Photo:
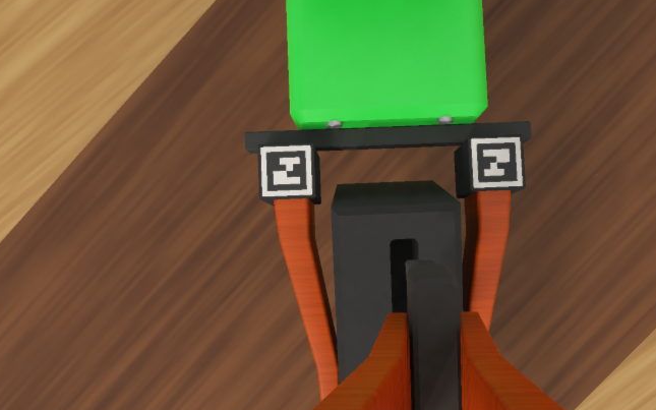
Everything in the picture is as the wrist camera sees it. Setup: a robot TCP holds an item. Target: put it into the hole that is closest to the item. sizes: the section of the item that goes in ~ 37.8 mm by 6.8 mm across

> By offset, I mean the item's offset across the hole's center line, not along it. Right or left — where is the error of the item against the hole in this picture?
Right
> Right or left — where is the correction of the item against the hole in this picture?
Left
